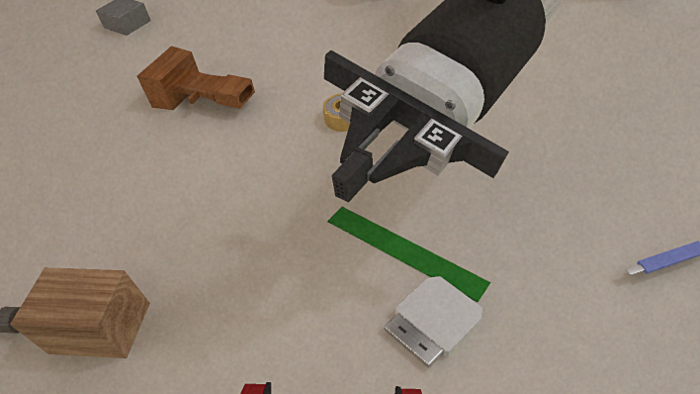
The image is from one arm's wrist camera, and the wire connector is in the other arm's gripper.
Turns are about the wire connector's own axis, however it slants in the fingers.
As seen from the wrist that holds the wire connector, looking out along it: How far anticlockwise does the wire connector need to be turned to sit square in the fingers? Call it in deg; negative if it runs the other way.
13
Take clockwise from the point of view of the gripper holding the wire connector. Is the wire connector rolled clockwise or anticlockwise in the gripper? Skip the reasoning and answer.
clockwise
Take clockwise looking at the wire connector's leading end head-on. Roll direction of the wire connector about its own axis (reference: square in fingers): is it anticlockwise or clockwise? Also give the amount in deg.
anticlockwise, 13°
